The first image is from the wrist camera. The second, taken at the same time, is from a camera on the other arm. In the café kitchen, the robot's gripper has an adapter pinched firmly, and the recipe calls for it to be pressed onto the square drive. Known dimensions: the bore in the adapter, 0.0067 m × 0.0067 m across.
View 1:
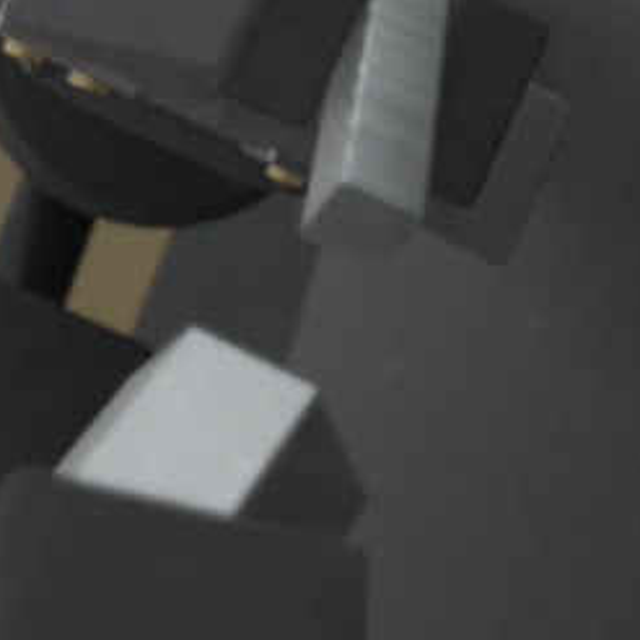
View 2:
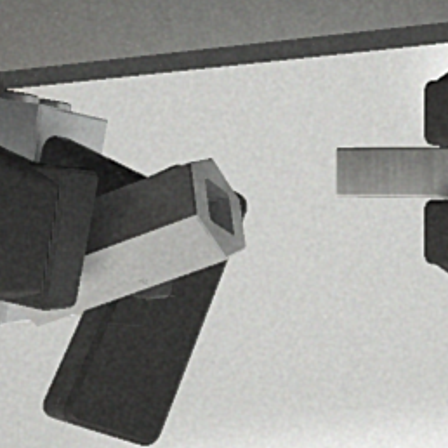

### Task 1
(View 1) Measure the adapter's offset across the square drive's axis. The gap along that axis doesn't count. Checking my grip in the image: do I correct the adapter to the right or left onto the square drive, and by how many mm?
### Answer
Right, 4.6 mm
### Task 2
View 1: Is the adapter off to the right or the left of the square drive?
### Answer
It's off to the left.
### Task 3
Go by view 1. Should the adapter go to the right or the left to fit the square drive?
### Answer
It should go to the right.
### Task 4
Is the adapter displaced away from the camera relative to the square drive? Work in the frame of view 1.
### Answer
No
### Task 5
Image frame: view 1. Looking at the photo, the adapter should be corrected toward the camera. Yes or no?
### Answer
No
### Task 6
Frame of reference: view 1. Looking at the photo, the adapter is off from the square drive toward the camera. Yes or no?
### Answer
Yes
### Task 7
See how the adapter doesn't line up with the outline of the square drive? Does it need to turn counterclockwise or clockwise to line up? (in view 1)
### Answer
clockwise
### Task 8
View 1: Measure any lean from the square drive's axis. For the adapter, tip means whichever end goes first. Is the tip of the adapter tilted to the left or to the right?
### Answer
The tip is tilted to the right.
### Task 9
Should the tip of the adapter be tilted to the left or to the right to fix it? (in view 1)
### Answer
The tip should be tilted to the left.
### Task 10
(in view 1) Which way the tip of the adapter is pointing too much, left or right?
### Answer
It points too much to the right.
